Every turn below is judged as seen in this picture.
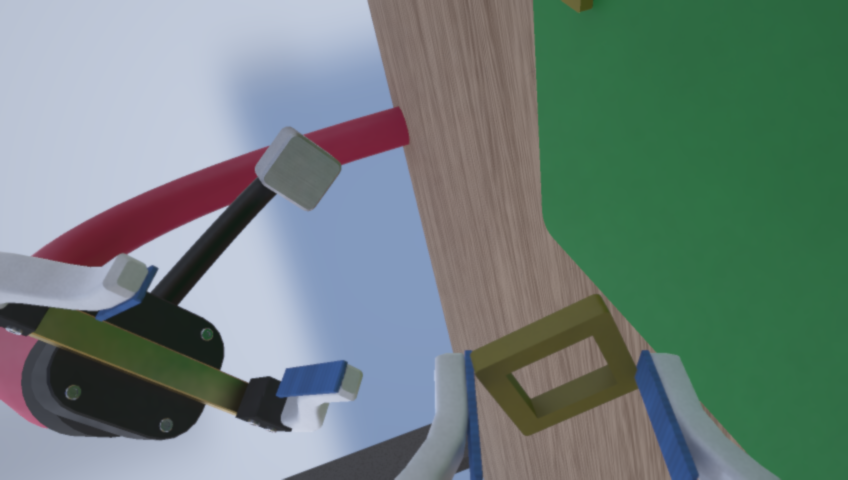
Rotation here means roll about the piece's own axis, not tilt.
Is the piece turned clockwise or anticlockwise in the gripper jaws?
anticlockwise
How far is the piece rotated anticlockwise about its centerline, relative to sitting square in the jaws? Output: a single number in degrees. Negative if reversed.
28.0
